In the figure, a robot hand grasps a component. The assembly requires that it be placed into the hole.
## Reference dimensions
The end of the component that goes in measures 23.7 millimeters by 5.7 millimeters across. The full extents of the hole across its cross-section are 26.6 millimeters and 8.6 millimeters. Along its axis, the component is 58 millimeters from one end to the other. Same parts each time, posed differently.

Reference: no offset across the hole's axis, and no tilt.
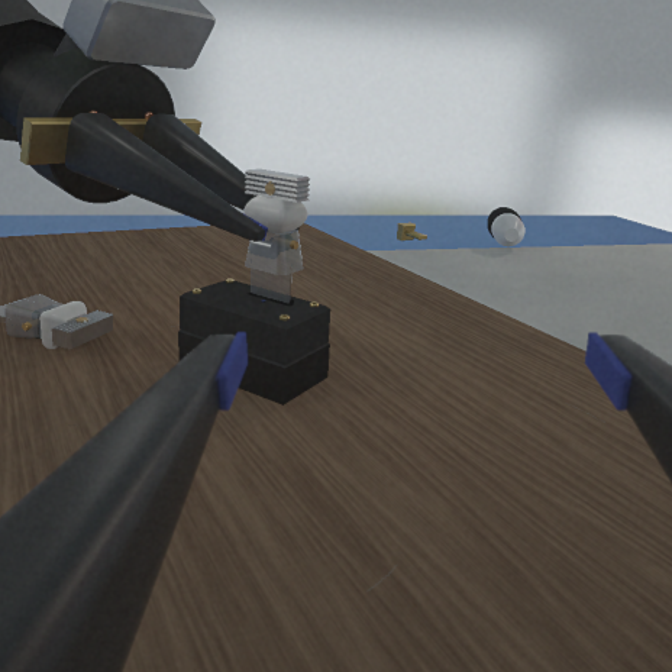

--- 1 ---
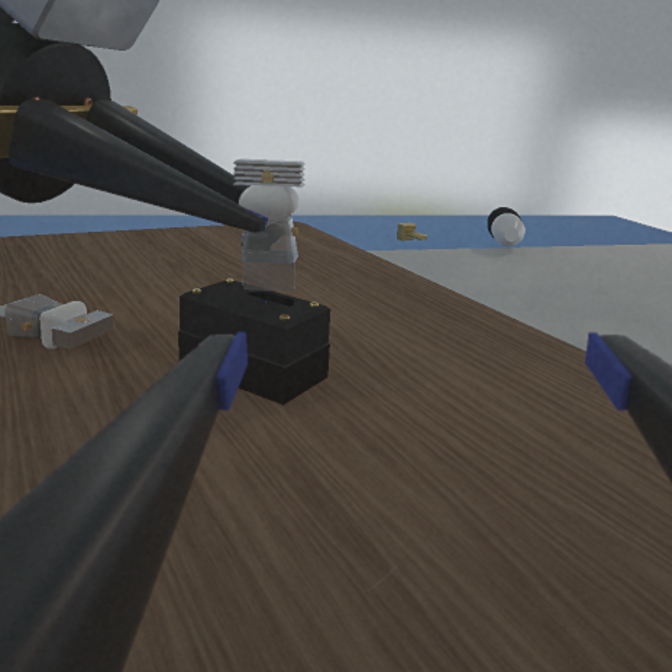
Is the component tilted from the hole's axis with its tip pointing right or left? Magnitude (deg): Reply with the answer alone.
right, 1.9°
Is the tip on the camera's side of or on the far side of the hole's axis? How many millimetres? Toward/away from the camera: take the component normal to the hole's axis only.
camera's side, 7.1 mm
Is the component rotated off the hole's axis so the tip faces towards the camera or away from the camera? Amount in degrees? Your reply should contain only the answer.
towards, 1.9°
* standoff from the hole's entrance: 6.6 mm

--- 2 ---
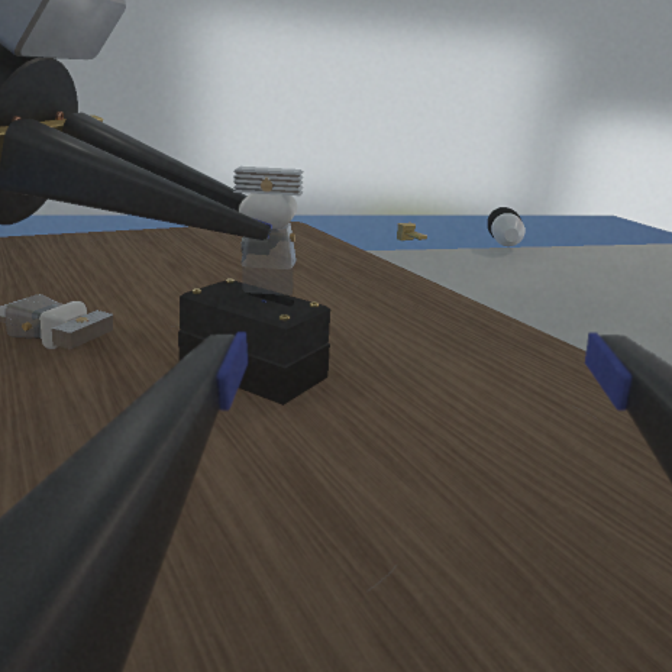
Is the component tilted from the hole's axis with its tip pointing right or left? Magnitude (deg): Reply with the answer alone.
right, 1.7°
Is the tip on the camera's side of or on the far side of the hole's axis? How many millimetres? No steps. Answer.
far side, 2.3 mm
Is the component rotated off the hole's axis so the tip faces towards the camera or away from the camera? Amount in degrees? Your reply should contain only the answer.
away, 1.4°
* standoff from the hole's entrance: 2.1 mm

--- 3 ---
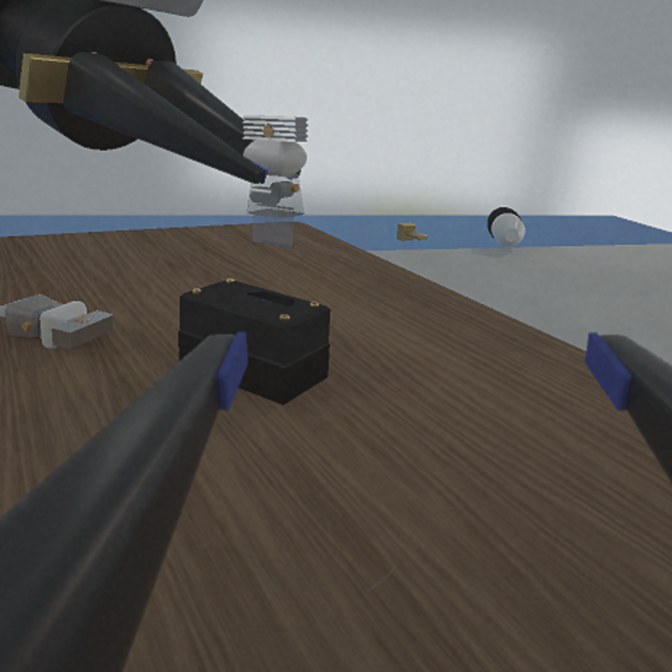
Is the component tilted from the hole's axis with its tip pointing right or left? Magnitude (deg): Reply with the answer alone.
right, 2.5°
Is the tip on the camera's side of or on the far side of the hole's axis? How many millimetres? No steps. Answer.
far side, 4.0 mm
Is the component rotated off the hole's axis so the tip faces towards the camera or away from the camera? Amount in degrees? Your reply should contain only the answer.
towards, 1.8°
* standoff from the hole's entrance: 25.0 mm

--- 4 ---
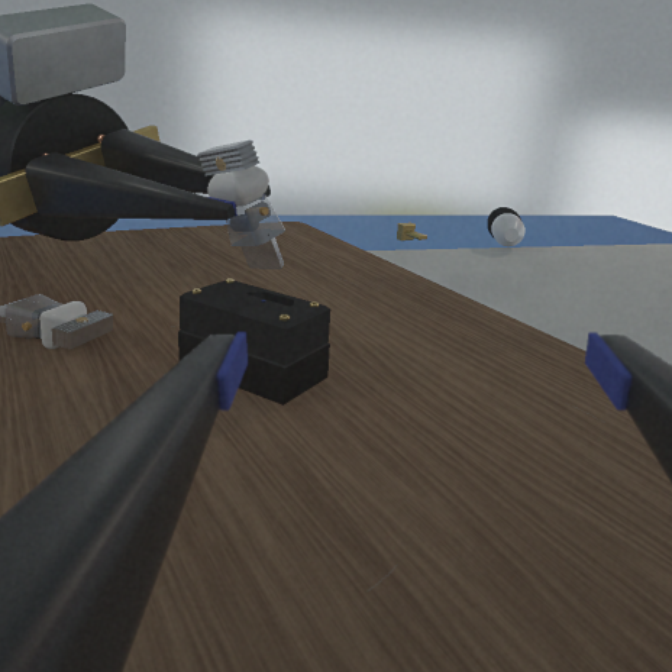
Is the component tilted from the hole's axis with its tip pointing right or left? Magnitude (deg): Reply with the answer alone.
right, 21.3°
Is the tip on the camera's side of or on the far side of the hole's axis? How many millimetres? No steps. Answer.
far side, 1.7 mm
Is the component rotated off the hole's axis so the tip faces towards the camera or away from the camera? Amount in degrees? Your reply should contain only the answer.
away, 1.6°
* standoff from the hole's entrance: 14.8 mm

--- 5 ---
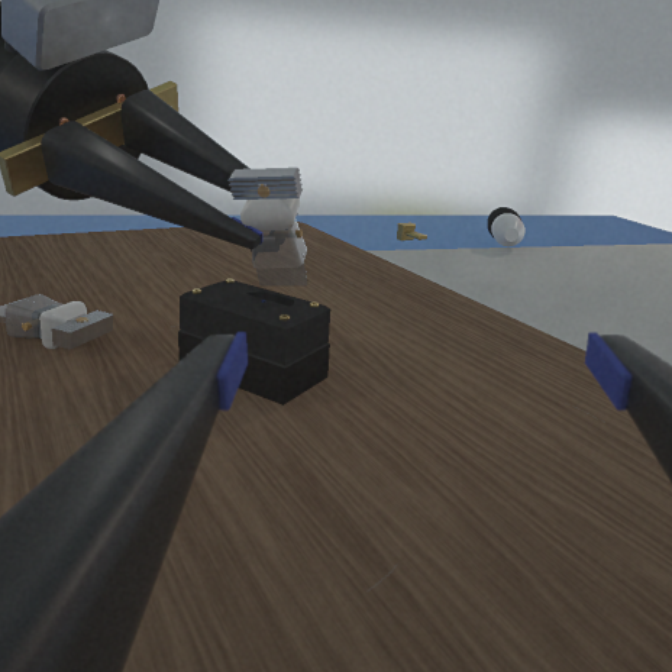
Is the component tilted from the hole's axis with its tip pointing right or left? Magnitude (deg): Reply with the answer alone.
right, 10.9°
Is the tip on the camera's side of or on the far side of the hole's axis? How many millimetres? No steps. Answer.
far side, 7.3 mm
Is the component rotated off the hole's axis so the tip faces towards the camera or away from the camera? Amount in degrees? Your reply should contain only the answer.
away, 17.2°
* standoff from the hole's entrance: 5.4 mm

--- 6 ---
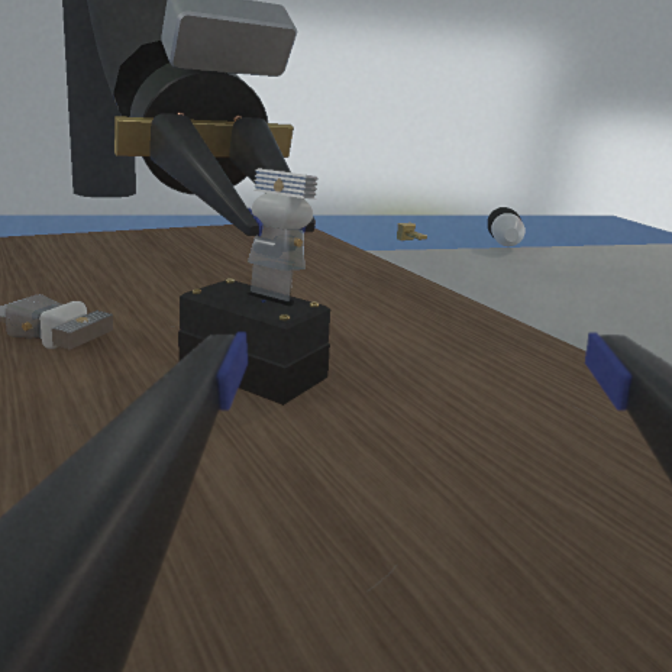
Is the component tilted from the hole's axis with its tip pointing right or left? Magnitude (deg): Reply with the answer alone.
left, 4.4°
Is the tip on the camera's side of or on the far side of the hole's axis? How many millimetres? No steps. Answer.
far side, 0.6 mm
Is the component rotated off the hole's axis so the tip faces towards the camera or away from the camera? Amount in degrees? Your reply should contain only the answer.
towards, 7.9°
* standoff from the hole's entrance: 0.8 mm

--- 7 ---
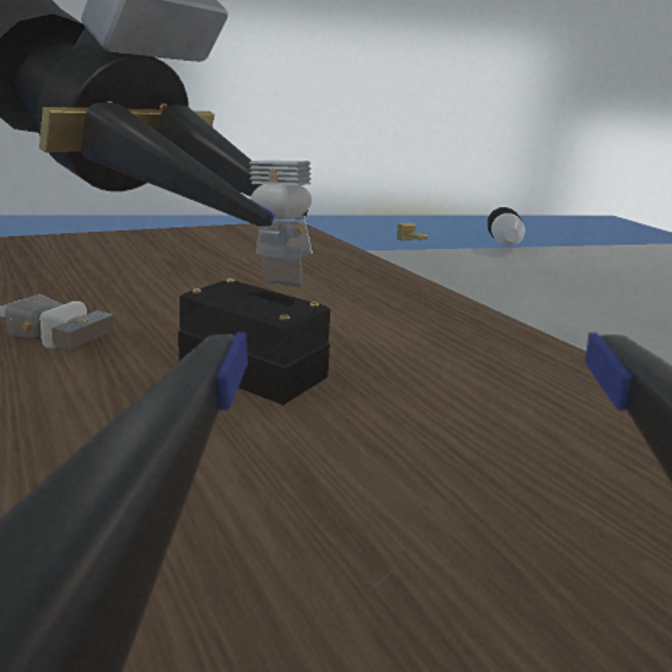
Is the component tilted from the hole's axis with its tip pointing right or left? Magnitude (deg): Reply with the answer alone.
right, 4.8°
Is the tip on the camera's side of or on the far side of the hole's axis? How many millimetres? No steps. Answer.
far side, 6.8 mm
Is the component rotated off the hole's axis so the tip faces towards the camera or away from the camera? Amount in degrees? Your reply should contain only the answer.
towards, 3.9°
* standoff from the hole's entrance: 5.2 mm
